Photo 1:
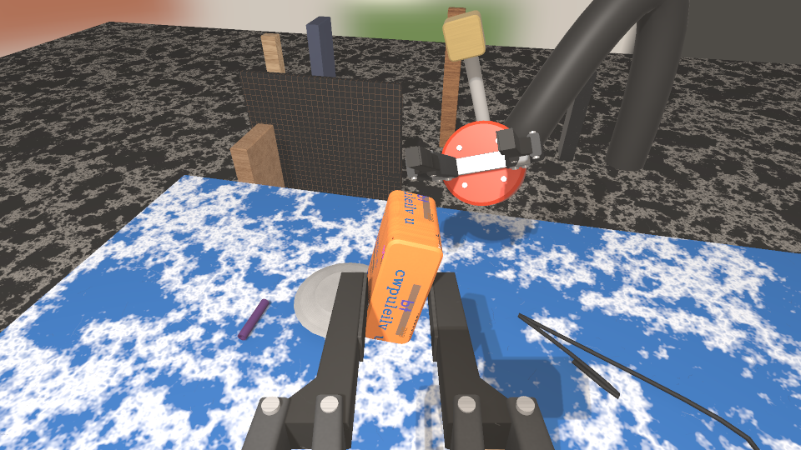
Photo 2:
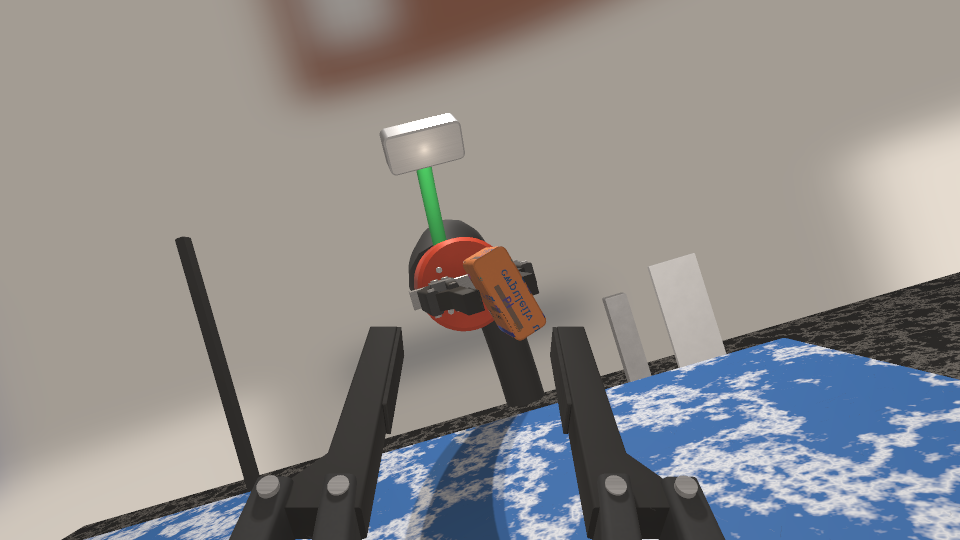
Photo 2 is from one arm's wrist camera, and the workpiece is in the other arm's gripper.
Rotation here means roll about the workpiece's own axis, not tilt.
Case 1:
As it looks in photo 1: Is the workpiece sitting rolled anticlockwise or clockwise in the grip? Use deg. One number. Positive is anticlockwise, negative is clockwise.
-15
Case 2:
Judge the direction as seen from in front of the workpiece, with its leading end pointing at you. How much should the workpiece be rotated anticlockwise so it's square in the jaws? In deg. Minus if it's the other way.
-15
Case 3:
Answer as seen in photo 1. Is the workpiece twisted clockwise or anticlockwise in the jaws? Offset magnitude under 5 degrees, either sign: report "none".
Clockwise
